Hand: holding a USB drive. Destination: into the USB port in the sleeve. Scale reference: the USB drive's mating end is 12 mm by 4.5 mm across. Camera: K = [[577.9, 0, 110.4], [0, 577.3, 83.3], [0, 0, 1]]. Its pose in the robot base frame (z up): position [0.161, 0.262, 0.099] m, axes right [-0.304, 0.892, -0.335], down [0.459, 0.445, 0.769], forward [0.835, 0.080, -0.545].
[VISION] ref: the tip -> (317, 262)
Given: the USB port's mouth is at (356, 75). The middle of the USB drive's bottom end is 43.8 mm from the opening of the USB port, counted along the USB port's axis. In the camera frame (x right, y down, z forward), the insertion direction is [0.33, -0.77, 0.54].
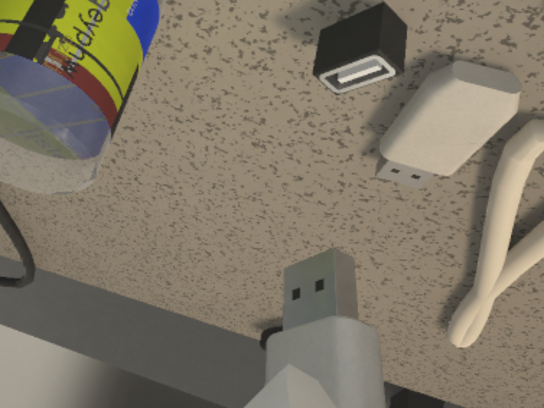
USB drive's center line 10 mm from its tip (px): (319, 321)
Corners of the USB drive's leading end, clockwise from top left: (282, 267), (333, 245), (355, 256), (303, 277)
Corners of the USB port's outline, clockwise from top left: (323, 77), (375, 58), (390, 72), (337, 90)
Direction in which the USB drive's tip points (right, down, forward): [0.21, -0.72, 0.66]
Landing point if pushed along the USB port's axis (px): (346, 67)
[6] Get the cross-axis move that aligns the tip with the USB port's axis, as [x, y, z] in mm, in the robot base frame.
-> [0.9, 2.9, 0.0]
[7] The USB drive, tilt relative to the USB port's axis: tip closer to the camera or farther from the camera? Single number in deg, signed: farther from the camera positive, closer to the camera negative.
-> 5
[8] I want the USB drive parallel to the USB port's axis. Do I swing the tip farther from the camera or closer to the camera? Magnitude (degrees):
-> 5° closer
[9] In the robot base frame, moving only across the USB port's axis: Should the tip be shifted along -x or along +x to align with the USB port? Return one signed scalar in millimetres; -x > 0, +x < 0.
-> -1
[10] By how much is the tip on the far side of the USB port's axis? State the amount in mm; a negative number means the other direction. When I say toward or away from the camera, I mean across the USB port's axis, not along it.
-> -2
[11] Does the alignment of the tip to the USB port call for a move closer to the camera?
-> No
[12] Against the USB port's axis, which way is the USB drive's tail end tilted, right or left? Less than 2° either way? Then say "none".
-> Right
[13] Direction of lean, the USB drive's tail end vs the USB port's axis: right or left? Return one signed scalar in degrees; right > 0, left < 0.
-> 9
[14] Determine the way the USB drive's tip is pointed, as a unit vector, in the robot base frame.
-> [0.15, -0.08, -0.99]
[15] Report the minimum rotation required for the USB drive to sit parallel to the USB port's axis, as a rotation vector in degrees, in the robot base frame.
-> [5, 9, 0]
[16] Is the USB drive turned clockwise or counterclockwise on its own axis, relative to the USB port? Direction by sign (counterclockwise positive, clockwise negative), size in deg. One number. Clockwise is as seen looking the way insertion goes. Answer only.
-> 10
